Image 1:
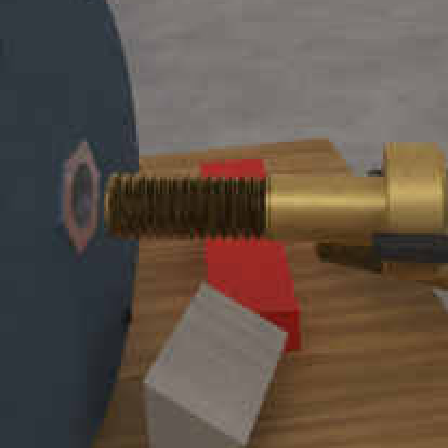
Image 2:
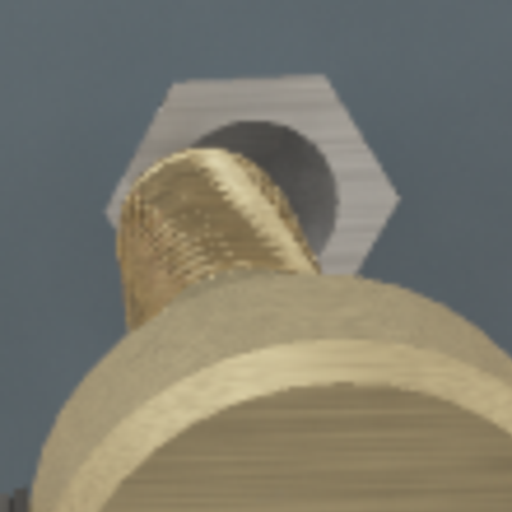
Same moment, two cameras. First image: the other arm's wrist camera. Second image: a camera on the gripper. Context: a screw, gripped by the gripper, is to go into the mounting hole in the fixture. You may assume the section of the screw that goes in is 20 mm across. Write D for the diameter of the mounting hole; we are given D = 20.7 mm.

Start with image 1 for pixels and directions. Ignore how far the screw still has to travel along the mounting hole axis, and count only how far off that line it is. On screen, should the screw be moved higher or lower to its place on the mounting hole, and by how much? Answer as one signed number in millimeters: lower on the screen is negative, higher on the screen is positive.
+2.7 mm
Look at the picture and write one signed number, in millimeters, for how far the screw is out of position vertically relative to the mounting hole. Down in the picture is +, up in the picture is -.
+2.7 mm
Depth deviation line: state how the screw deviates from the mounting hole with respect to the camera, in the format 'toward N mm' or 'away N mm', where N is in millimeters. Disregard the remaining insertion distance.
toward 6.1 mm
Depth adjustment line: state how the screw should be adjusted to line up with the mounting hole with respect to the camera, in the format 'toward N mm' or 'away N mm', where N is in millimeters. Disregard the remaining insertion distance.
away 6.1 mm
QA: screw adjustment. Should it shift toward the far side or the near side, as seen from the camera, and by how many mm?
Far side, 6.1 mm
